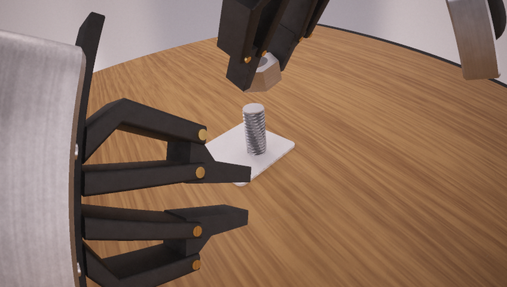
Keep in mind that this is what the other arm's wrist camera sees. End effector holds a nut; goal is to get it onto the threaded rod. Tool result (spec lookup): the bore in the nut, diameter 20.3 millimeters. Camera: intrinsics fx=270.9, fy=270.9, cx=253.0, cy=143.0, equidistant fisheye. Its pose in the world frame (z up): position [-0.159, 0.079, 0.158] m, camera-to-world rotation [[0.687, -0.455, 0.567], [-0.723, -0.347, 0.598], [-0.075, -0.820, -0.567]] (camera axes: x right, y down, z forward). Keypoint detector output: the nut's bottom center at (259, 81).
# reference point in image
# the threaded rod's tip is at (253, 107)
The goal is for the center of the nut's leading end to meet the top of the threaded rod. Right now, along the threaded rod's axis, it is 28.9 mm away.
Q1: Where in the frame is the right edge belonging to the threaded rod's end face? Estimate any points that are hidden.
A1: (263, 106)
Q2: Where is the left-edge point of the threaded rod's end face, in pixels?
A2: (242, 108)
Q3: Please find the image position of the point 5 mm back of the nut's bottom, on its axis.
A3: (257, 75)
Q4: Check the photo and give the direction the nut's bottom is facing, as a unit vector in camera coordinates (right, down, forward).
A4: [0.21, 0.72, 0.67]
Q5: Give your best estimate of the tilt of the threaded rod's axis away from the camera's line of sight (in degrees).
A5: 63
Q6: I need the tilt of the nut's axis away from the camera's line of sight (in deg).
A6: 61
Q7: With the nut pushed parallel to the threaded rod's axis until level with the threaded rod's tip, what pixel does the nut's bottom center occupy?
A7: (261, 113)
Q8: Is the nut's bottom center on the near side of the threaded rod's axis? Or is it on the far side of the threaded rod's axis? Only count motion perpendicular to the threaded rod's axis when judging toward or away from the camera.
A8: Near side
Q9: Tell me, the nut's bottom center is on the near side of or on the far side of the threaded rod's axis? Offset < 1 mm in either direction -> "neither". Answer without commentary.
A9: Near side
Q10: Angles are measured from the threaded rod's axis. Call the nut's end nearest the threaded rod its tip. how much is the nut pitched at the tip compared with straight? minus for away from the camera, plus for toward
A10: -8°
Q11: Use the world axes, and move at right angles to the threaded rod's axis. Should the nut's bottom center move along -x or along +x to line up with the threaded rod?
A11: +x
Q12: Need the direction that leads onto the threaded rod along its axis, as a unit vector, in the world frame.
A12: [0.00, 0.00, -1.00]
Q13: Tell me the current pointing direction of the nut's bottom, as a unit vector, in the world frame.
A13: [0.20, 0.00, -0.98]
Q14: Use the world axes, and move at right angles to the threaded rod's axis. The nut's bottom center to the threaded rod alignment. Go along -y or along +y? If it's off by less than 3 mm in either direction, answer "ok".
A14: +y
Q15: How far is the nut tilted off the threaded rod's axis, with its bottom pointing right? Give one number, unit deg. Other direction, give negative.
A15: 8
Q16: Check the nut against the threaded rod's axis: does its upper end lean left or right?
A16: Left
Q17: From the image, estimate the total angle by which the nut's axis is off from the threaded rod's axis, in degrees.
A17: 11
